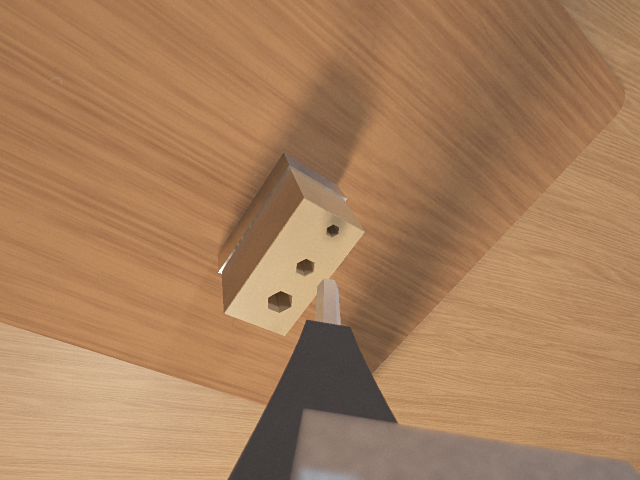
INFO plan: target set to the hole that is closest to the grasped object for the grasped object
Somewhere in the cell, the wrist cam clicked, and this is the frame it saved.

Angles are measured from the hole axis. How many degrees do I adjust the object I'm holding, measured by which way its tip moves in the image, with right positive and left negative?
-8°

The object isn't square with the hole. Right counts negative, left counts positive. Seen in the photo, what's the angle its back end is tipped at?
8°

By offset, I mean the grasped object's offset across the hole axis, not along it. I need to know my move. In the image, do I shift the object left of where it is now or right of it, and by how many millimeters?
Left of it, 8 mm

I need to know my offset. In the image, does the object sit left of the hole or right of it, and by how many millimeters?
Right of it, 8 mm

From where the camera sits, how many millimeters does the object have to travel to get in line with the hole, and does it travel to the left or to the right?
8 mm, to the left

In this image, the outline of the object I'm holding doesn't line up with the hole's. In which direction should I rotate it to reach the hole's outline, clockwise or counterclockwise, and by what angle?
Clockwise, 24°.

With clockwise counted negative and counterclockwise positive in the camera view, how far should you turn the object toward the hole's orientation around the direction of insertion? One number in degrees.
-24°

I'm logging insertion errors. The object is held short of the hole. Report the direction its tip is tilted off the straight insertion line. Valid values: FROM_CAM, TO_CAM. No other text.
FROM_CAM
